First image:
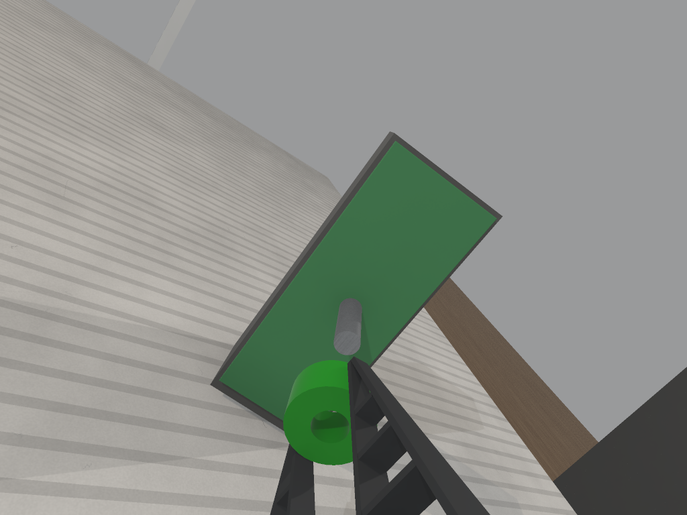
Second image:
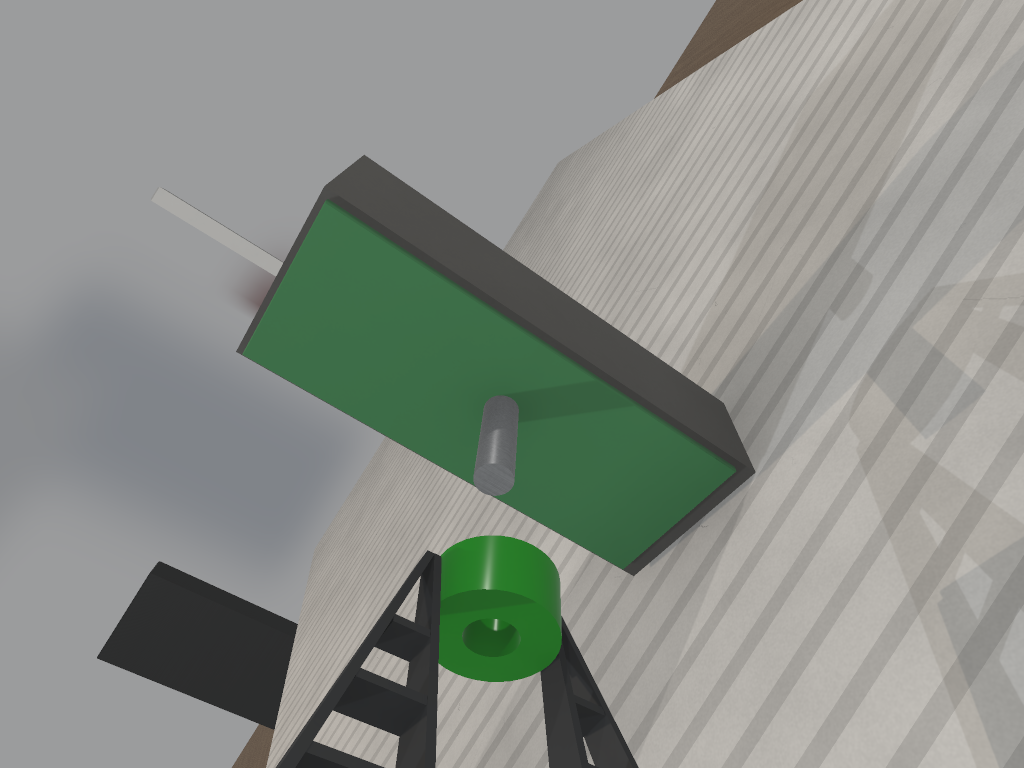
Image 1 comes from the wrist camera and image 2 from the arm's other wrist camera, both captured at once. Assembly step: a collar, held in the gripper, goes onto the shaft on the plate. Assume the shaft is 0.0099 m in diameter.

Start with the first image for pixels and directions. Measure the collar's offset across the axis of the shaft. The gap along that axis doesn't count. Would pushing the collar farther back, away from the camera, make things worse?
Yes
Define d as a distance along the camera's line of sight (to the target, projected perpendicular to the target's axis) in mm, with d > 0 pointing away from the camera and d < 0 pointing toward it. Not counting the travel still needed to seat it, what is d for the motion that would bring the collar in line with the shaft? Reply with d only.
-2.6
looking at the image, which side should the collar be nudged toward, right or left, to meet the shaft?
right
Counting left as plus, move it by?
-2.2 mm
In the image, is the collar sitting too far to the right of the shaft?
No
